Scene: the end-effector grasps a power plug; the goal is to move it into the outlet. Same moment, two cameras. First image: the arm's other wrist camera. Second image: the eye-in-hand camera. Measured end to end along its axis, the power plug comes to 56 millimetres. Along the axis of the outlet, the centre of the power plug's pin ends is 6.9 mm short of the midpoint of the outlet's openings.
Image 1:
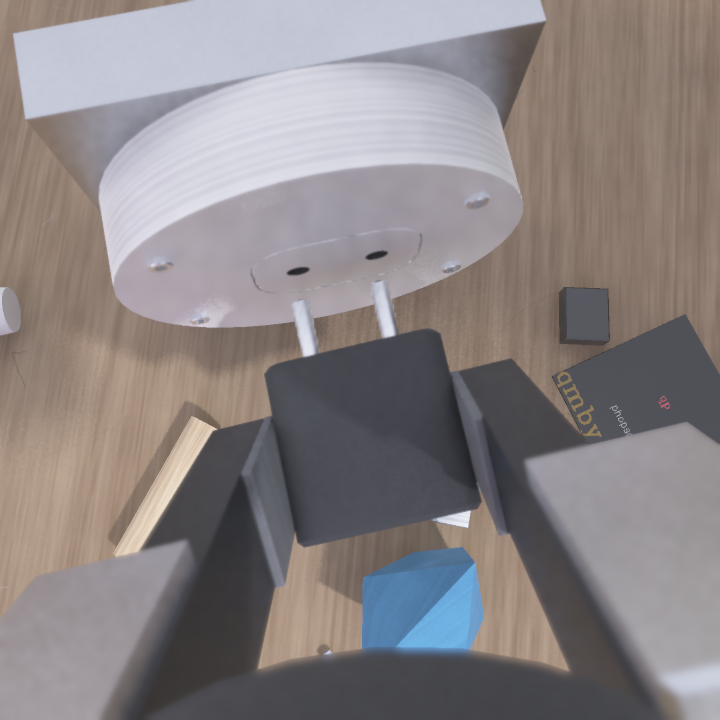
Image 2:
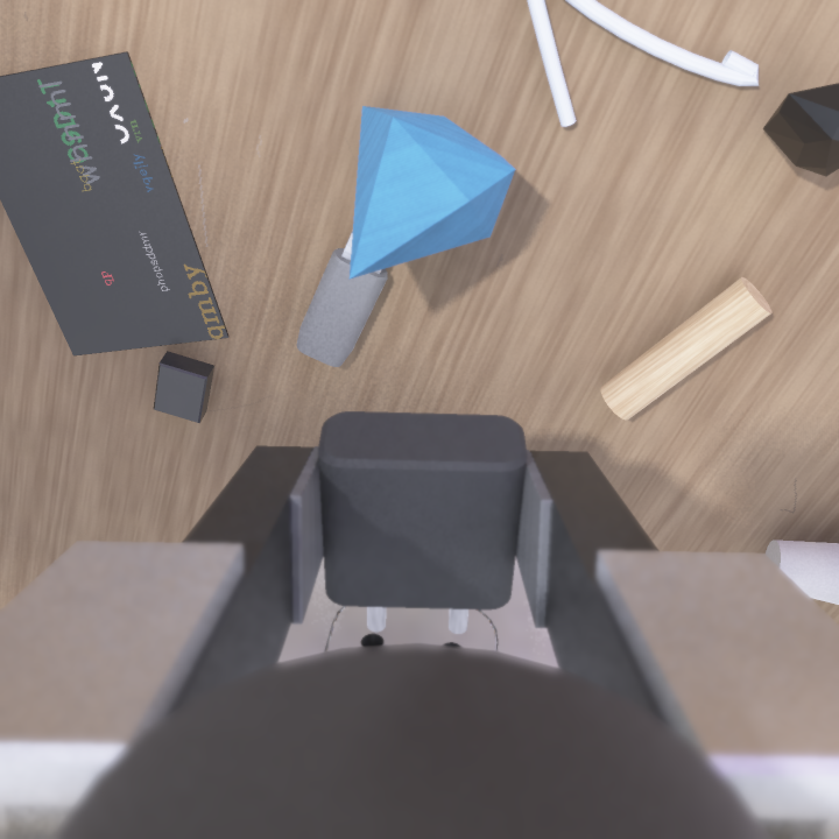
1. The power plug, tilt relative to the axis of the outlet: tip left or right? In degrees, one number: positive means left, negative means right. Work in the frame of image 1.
0
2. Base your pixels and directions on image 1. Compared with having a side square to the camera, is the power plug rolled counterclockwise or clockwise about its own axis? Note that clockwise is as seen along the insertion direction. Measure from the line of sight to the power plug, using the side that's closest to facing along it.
Counterclockwise
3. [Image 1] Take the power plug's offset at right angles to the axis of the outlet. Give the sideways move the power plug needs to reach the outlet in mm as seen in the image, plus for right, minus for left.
+1.1 mm
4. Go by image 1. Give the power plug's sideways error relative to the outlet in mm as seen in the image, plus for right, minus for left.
-1.1 mm
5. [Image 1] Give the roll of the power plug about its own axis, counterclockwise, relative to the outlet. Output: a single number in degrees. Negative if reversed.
6
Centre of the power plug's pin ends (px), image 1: (339, 291)
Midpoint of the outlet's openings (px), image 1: (337, 263)
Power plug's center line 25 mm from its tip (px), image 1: (361, 394)
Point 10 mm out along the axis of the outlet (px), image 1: (346, 303)
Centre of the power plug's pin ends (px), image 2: (417, 627)
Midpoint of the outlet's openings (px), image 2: (411, 646)
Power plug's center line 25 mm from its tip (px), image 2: (419, 548)
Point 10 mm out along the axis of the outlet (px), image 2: (412, 617)
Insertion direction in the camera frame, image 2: [-0.02, 0.82, 0.58]
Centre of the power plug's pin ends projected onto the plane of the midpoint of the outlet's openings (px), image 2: (416, 647)
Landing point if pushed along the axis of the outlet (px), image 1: (332, 264)
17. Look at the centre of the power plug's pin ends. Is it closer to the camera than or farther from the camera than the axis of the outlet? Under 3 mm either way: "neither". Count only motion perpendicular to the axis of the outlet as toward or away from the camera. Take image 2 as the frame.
neither
